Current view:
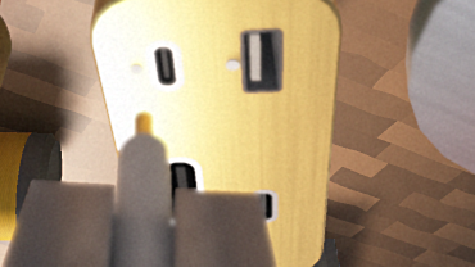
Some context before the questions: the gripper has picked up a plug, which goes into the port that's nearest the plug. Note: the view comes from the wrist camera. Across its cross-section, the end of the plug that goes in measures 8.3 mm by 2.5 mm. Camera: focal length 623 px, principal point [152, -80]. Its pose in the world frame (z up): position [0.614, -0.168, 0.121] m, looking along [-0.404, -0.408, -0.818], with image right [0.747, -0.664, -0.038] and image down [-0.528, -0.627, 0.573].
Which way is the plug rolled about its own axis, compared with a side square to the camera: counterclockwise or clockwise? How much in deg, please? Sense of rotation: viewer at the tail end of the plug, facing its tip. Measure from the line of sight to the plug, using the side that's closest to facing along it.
2° clockwise

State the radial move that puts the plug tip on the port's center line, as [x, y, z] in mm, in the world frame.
[0.4, -3.5, 0.0]

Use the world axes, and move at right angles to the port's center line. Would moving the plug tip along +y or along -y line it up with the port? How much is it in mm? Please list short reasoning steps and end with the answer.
Move right ≈ 2.7 mm, along [0.73, -0.68, 0.00]
Move farther from the camera ≈ 2.3 mm, along [-0.68, -0.73, 0.00]
y: 2.7 × -0.68 + 2.3 × -0.73 = -3.5 mm
Final answer: 3.5 mm -y

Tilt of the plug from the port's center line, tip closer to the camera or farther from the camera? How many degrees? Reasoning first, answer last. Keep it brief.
If it were straight, the plug would be seen about 54° from end-on
It's seen about 41° from end-on
Its tail end leans 54 - 41 = 13° closer to the camera, so its tip points farther from the camera
Final answer: 13° farther

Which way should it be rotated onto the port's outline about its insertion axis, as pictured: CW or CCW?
CCW

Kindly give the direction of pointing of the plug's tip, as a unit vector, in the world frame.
[-0.19, -0.14, -0.97]

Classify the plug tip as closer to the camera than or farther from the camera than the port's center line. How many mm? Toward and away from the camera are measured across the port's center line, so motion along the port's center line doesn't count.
2.3 mm closer

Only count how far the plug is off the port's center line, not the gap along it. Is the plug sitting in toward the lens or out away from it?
in

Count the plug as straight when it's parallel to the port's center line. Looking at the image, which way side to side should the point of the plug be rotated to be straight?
Right

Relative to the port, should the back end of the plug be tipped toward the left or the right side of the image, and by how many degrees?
Toward the left side, 2 degrees

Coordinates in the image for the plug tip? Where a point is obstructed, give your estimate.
[142, 135]

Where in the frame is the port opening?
[165, 66]

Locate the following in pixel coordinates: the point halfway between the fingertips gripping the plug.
[142, 248]

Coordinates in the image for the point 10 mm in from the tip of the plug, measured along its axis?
[142, 196]

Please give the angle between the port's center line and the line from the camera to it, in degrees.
48

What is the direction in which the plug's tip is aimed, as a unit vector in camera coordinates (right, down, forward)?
[-0.01, -0.37, 0.93]

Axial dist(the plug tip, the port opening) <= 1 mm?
No

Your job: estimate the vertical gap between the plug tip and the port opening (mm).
13.8

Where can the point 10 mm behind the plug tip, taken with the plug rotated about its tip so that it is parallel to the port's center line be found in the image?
[138, 209]

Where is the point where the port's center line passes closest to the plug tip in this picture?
[162, 147]

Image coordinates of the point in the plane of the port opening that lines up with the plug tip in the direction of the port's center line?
[147, 55]
